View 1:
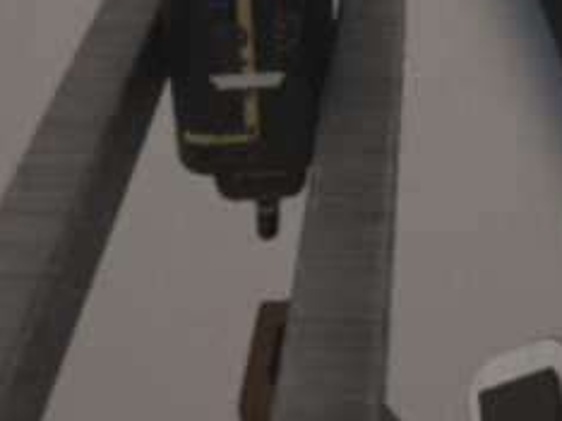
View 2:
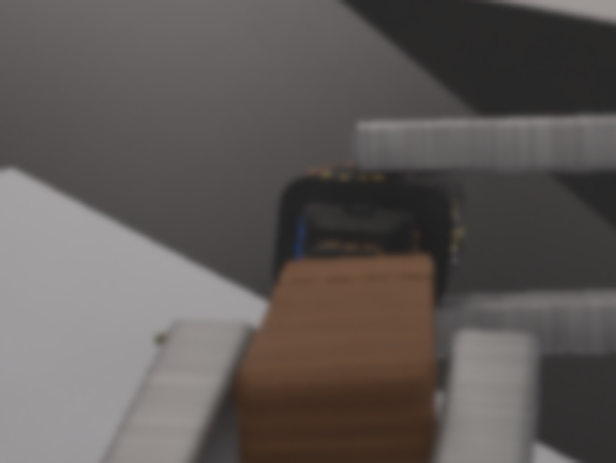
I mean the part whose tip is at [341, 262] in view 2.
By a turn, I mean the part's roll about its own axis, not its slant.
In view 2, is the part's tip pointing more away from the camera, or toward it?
Toward
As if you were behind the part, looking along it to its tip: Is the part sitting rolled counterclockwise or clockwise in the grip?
Counterclockwise
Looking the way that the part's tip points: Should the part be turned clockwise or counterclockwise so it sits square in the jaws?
Clockwise
